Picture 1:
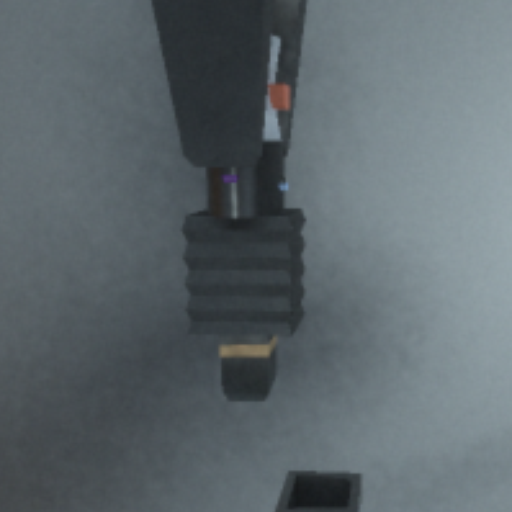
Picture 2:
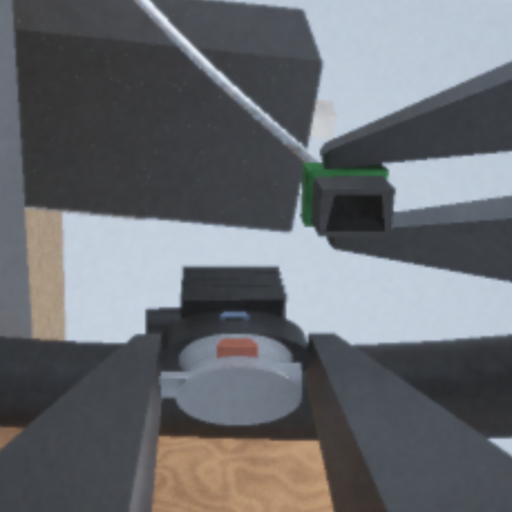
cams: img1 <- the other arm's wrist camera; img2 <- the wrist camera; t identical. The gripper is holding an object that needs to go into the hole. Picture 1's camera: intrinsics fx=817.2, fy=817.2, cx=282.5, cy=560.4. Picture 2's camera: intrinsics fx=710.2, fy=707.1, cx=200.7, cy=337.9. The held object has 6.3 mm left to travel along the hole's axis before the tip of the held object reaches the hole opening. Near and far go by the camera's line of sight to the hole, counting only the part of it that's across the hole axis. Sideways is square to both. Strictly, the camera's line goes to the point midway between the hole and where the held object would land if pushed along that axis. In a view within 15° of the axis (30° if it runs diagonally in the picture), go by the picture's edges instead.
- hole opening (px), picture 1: (320, 491)
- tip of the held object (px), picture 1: (251, 394)
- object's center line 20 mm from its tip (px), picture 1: (248, 277)
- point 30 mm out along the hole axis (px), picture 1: (324, 280)
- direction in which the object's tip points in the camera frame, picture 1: [0.01, 0.89, 0.45]
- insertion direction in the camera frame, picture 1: [0.01, 0.89, 0.45]
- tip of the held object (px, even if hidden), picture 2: (228, 283)
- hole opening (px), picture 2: (356, 213)
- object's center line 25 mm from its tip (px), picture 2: (232, 326)
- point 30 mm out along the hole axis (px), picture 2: (386, 253)
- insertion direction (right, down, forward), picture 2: [0.00, -0.42, 0.91]
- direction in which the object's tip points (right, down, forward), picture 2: [0.00, -0.42, 0.91]
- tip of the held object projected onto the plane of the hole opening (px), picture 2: (227, 274)
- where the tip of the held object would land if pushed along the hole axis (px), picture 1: (251, 427)
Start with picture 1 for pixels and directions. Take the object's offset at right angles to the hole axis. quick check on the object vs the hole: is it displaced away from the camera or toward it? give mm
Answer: away from the camera, 31.8 mm
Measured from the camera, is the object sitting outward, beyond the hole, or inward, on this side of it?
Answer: Outward
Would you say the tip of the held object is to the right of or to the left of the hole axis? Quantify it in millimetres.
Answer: 11.3 mm left
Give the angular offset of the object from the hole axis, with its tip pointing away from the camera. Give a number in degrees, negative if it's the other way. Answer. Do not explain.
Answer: 0
